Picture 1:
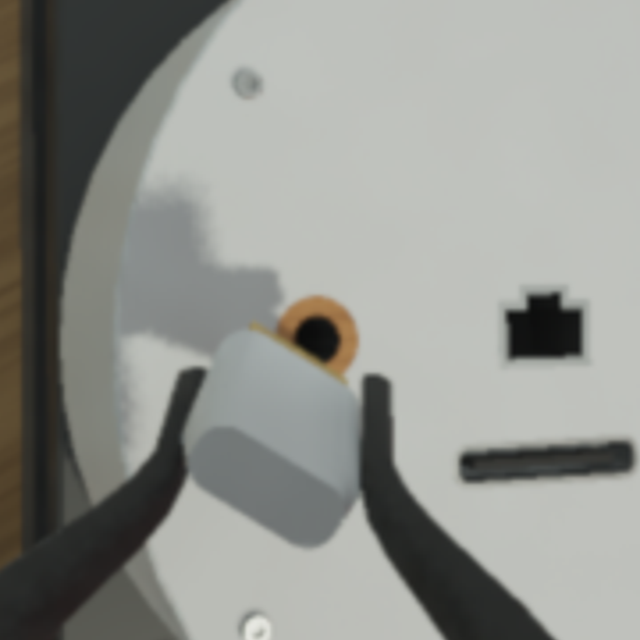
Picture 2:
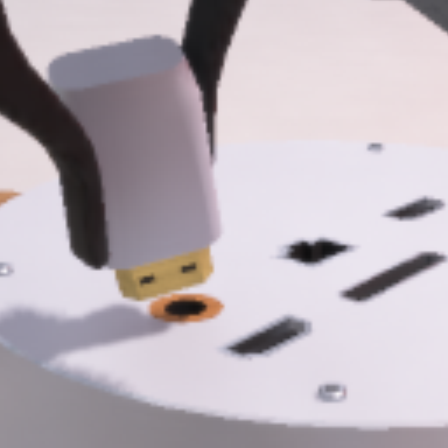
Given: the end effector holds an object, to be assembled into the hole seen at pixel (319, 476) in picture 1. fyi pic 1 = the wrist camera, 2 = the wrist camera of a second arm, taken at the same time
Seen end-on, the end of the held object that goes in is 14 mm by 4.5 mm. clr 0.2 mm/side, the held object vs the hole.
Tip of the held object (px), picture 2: (168, 283)
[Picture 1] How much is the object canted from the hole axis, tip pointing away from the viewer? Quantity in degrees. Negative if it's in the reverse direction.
16
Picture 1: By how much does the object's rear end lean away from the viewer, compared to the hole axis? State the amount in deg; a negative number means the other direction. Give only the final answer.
-16
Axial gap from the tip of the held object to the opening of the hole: 6.6 mm
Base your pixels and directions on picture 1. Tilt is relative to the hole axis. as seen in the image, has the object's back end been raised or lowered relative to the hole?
it's been lowered.
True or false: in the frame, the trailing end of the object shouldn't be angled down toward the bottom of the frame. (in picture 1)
True
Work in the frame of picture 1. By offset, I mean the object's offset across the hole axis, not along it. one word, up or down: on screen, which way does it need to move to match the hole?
down
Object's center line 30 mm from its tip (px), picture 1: (273, 453)
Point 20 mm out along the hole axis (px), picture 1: (376, 500)
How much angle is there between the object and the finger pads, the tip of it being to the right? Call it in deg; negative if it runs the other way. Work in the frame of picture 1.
0
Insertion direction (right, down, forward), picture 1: [-0.30, 0.06, 0.95]
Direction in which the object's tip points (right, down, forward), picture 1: [0.07, -0.18, 0.98]
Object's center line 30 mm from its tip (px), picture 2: (130, 121)
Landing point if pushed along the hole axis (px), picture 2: (171, 323)
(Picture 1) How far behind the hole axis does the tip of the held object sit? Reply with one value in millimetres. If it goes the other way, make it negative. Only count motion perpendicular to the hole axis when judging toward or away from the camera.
-10.1
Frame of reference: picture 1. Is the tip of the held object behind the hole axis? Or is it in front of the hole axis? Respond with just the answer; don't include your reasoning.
In front
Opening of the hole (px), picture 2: (271, 337)
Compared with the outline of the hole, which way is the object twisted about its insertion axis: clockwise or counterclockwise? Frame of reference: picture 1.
It's twisted clockwise.
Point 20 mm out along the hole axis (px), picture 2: (267, 210)
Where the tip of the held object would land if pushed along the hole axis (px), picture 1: (275, 361)
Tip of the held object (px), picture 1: (291, 364)
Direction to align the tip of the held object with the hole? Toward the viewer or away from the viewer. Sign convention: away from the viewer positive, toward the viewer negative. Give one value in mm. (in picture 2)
-6.4
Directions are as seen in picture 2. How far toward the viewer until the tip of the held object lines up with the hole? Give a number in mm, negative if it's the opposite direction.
6.4
